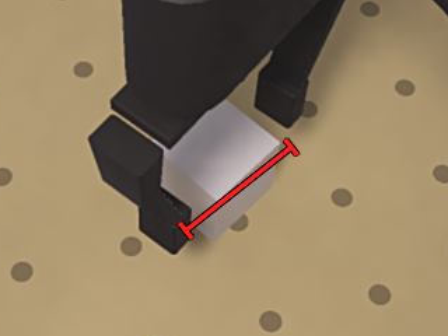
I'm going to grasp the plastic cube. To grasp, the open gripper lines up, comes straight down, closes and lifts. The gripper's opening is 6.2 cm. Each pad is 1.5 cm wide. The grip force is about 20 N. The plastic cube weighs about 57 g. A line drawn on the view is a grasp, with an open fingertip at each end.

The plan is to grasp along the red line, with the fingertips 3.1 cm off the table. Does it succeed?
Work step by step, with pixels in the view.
Open fingertips: (185, 230) and (291, 147)
Way in: clear.
The fingers overlap it by 0.9 cm from their tips.
Width at the pads: 3.9 cm
Once gripped, the pads press on it head-on.
Weight: about 57 g
Center of mass: (212, 166), 1.8 cm horizontally from the middle of where it's gripped
The pads can hold that.
Answer: Yes
